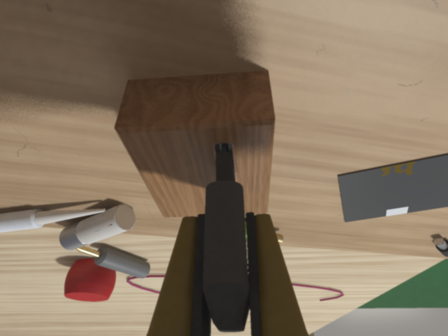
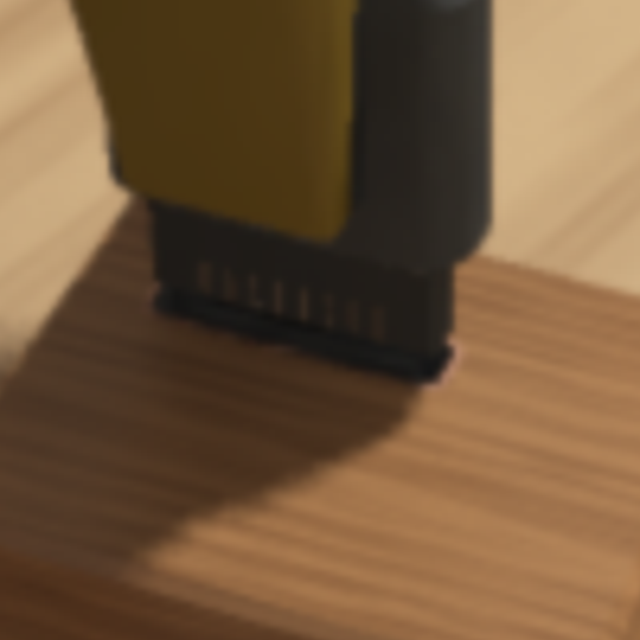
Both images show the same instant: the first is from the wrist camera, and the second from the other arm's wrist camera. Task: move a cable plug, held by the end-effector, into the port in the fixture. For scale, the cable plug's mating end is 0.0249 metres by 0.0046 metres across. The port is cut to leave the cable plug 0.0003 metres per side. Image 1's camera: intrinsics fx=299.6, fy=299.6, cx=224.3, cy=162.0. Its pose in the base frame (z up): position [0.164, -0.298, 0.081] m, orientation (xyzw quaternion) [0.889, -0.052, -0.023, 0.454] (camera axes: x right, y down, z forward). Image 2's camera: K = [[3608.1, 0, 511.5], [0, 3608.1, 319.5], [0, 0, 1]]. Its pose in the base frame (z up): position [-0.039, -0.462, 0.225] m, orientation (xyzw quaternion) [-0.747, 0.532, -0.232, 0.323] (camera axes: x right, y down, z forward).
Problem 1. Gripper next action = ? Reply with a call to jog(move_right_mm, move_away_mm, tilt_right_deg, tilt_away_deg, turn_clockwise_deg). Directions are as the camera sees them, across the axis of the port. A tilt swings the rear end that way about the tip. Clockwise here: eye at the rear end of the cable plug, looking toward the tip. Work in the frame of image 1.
jog(-0.2, -0.2, 0, 0, 0)
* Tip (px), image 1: (226, 175)
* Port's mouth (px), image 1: (226, 168)
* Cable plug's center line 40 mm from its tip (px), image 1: (229, 315)
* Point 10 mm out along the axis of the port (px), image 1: (226, 195)
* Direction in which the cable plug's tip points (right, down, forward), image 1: [-0.01, -0.81, 0.59]
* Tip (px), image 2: (303, 303)
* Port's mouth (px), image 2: (301, 328)
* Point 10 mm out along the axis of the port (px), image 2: (297, 235)
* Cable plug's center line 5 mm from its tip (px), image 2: (301, 257)
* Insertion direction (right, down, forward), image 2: [0.00, 0.73, 0.68]
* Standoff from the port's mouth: 2.6 mm
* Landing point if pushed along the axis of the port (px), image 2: (304, 327)
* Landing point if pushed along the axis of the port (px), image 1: (226, 168)
